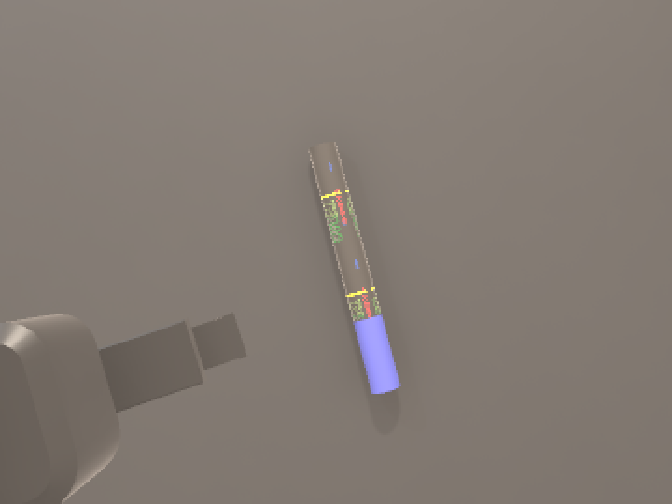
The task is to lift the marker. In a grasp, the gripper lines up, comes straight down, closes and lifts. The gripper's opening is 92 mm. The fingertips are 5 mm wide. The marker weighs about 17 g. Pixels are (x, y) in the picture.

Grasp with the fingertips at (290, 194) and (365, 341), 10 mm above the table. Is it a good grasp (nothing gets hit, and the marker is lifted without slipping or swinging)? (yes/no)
no
